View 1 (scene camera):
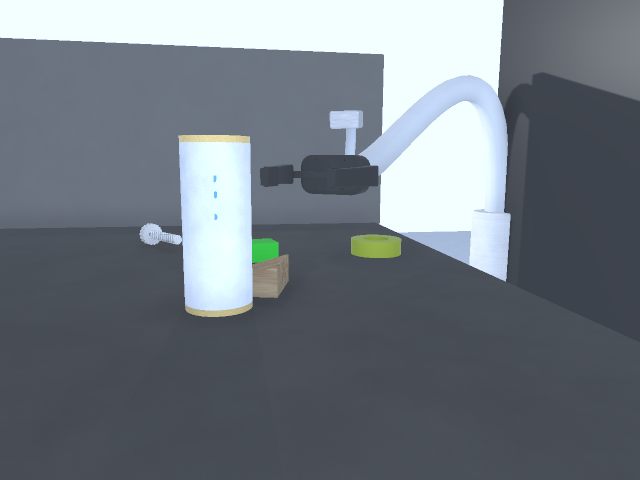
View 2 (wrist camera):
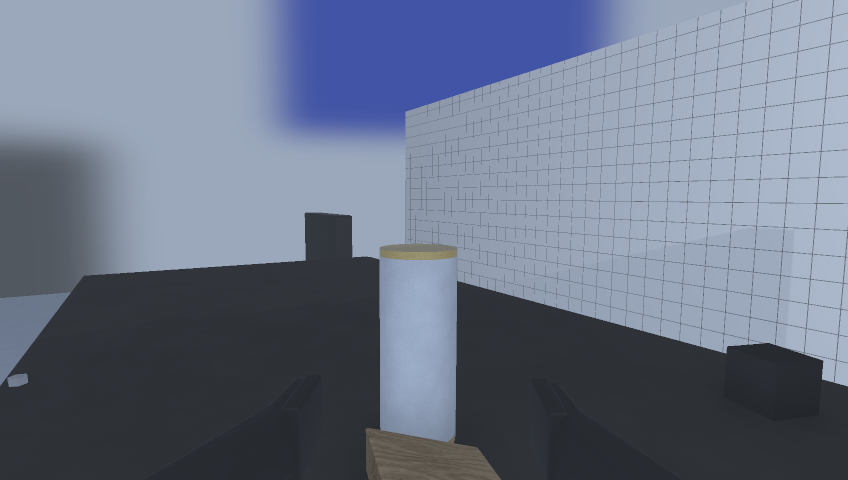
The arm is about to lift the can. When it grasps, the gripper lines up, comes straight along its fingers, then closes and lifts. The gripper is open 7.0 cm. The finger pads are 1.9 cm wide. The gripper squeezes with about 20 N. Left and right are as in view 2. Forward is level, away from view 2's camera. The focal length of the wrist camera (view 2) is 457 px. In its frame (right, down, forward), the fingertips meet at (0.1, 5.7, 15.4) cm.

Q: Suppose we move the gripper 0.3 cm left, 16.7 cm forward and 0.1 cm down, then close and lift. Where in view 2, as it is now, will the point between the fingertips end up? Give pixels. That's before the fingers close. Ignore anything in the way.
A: (419, 300)

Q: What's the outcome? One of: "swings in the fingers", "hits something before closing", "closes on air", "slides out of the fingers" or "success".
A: success

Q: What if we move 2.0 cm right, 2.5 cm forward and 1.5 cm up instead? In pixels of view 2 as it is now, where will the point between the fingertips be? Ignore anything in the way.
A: (478, 342)

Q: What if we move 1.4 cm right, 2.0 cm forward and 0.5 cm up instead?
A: (461, 372)
